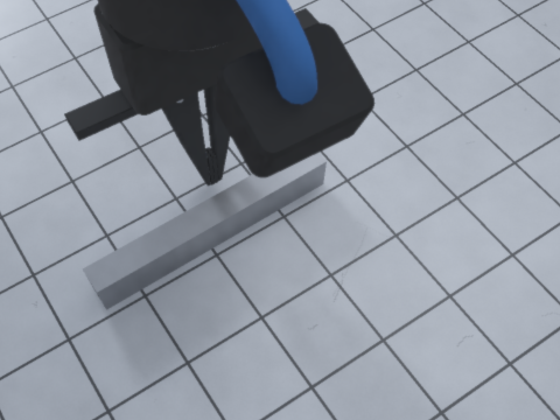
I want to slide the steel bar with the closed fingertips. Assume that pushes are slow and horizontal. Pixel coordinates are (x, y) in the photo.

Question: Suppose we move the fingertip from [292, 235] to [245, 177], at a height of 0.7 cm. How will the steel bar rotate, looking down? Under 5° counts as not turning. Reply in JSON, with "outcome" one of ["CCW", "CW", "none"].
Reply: {"outcome": "CCW"}
